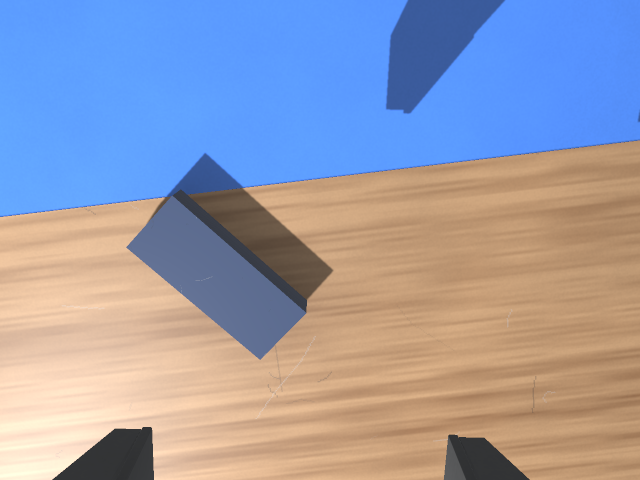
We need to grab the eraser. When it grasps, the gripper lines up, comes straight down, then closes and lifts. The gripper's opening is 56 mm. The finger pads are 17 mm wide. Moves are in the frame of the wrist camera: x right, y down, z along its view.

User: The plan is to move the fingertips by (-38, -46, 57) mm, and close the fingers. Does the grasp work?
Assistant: Yes

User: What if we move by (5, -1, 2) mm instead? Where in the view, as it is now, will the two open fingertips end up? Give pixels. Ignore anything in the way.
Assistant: (183, 456) and (469, 463)
